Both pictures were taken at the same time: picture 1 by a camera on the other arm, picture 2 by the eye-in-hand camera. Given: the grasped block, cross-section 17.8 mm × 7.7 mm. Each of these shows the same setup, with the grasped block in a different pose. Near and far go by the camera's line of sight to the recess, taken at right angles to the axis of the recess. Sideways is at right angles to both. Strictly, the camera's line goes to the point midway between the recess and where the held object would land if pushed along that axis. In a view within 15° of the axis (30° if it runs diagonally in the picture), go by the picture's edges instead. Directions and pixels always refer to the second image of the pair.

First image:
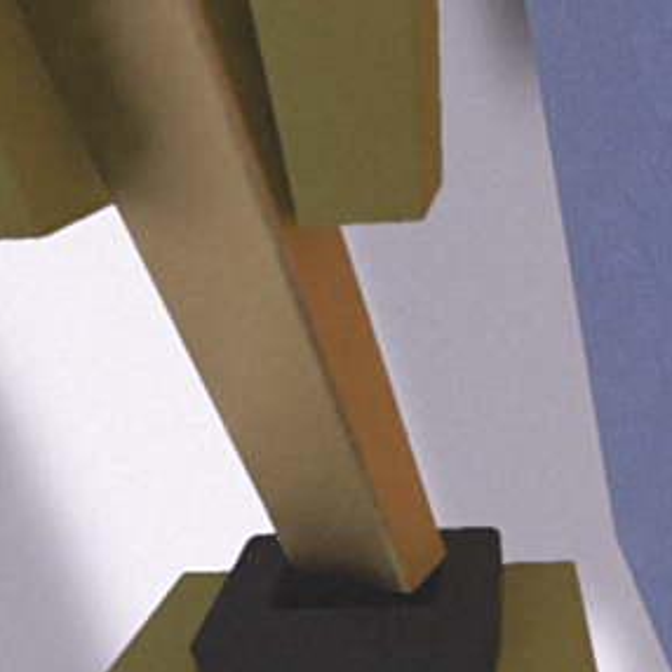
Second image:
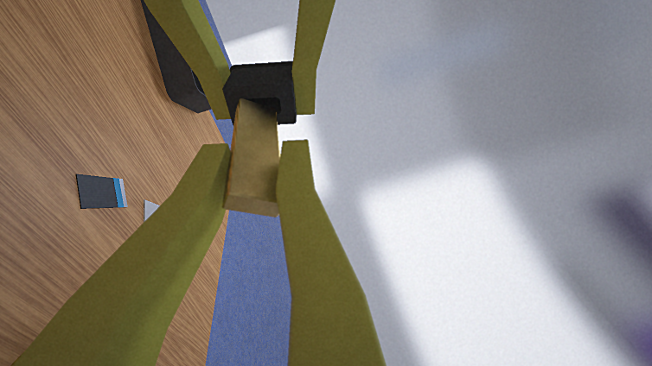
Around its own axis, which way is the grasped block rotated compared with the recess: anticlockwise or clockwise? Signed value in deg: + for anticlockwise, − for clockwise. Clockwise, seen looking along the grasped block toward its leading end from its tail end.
-27

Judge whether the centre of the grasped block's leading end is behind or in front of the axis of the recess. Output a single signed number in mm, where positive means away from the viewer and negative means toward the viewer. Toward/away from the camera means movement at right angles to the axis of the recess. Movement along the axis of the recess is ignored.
+0.9

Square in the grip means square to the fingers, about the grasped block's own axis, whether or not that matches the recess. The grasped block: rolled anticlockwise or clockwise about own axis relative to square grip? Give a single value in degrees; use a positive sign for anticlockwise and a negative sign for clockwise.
-27

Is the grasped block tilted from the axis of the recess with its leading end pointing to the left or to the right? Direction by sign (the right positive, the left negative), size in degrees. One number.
-7
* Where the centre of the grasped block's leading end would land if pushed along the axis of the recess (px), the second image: (257, 107)
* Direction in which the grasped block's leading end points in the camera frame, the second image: [-0.13, -0.62, 0.77]

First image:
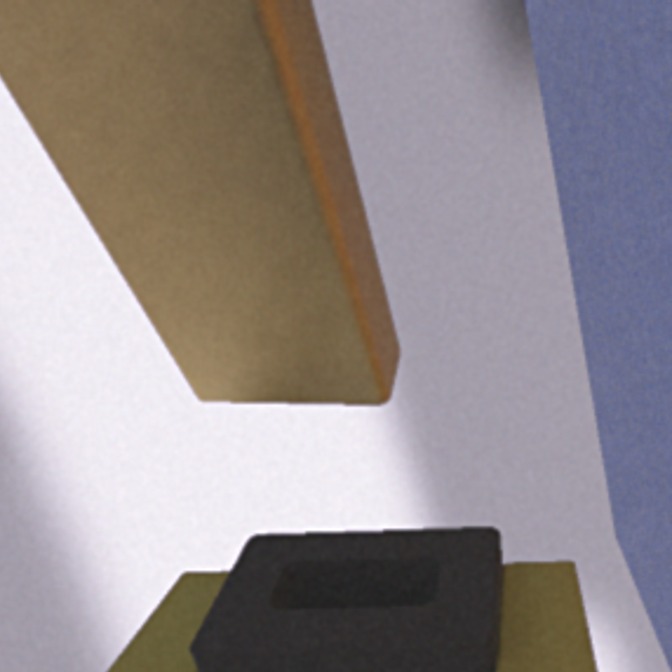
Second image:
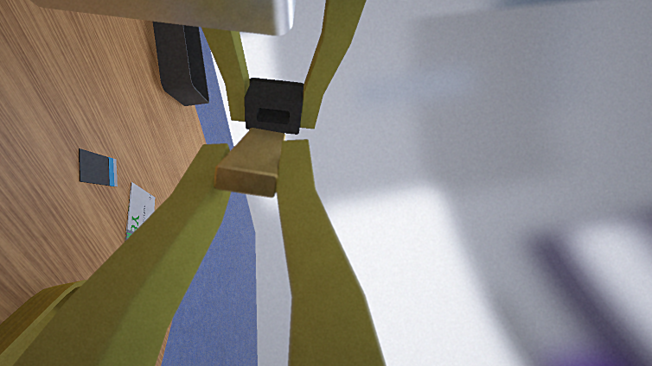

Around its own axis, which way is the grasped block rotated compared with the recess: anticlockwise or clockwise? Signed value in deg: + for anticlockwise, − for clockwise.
-4

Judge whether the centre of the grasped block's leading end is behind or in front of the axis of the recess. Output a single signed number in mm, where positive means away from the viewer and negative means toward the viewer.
-2.2

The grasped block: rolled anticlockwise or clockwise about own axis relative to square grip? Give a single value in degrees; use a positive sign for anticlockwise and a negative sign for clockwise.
-14
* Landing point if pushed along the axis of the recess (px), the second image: (272, 112)
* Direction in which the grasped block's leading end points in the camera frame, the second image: [-0.04, -0.28, 0.96]

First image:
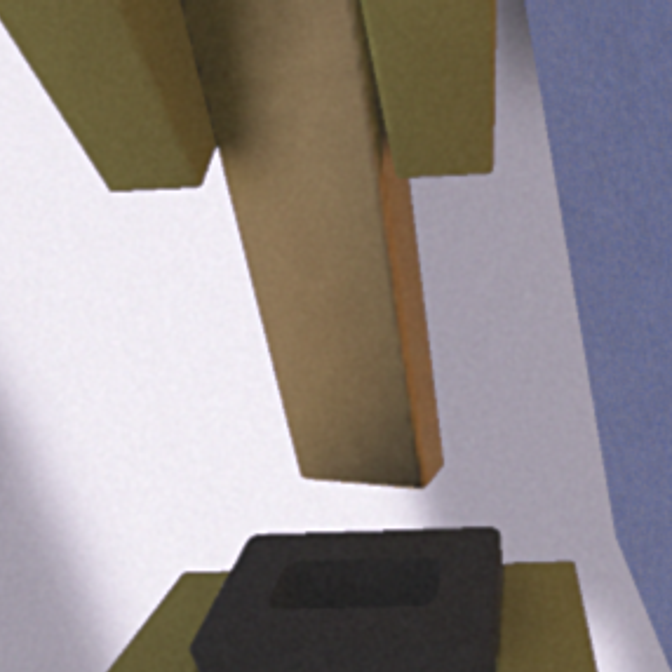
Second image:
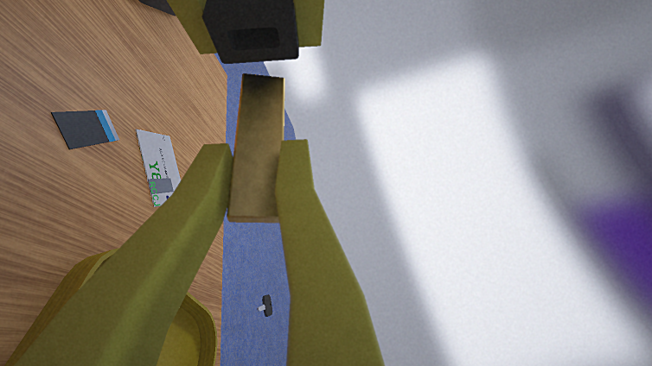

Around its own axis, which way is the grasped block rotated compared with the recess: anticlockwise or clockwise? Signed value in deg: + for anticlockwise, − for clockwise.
-14

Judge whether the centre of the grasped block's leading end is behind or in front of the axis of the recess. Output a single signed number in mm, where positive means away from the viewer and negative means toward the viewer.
+16.3

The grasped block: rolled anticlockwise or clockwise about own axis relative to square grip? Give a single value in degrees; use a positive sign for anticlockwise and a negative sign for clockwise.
-14

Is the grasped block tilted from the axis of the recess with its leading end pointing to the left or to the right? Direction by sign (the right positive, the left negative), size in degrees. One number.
-1
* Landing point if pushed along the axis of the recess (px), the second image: (264, 73)
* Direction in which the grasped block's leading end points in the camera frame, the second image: [-0.02, -0.90, 0.44]
